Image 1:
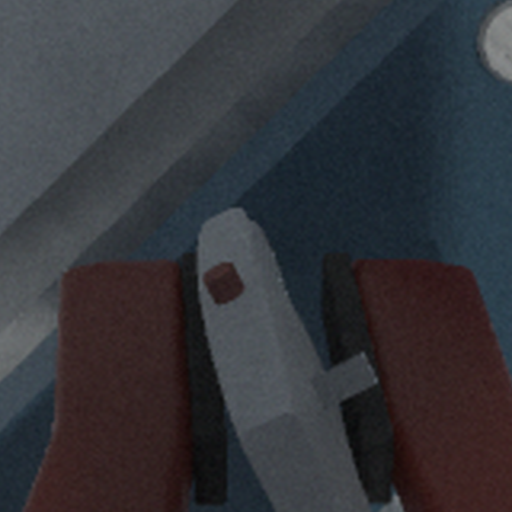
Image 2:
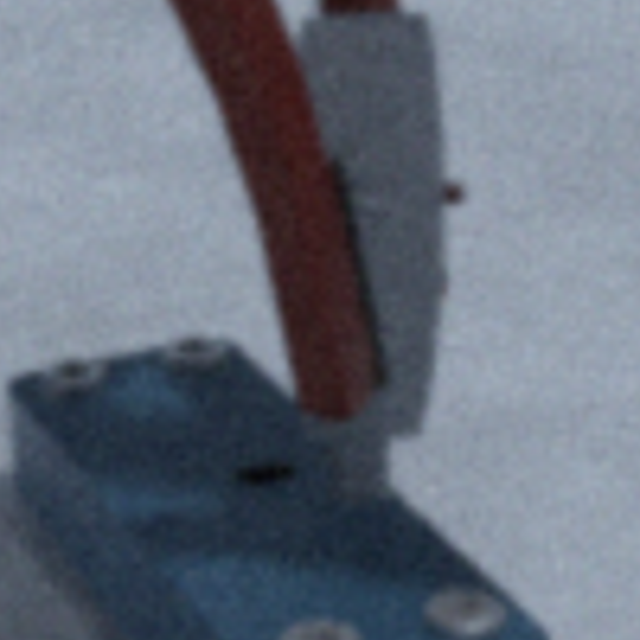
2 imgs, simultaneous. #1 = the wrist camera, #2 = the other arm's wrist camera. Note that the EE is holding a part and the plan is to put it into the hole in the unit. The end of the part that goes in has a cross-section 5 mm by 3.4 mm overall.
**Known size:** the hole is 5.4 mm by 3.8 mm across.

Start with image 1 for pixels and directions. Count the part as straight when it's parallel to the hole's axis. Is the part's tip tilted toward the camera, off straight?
No.

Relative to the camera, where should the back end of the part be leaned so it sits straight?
Away from the camera

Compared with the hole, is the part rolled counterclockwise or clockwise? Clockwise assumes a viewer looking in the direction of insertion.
clockwise

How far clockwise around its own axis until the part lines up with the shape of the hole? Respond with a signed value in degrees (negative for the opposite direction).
-18

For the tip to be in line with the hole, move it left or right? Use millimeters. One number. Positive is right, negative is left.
-2.0

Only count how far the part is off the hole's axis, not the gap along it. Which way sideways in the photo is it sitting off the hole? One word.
right

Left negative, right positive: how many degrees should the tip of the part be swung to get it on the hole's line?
2°

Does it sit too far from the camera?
No.

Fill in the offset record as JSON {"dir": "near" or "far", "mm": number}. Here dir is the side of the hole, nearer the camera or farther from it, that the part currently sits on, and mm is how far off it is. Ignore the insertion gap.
{"dir": "near", "mm": 8.9}

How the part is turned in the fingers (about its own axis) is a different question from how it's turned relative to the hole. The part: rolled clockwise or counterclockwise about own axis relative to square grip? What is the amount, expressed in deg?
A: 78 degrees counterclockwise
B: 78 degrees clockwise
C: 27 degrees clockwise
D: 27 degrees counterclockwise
D
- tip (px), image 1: (246, 251)
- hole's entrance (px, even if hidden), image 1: (231, 375)
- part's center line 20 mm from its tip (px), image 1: (271, 351)
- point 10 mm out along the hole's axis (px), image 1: (236, 435)
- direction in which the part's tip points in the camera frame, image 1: [0.02, -0.08, 1.00]
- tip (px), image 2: (360, 492)
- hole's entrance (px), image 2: (264, 473)
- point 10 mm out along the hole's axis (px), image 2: (261, 367)
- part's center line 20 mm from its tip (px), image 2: (362, 275)
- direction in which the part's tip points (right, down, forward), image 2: [0.07, 0.90, 0.43]
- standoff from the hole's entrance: 0.2 mm
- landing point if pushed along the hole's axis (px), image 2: (360, 495)
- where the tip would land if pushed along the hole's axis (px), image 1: (246, 250)

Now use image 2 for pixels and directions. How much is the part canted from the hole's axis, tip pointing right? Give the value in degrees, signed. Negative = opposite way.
-1

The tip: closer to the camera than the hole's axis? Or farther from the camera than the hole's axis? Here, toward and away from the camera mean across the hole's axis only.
closer

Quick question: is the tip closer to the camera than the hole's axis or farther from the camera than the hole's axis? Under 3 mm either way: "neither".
closer
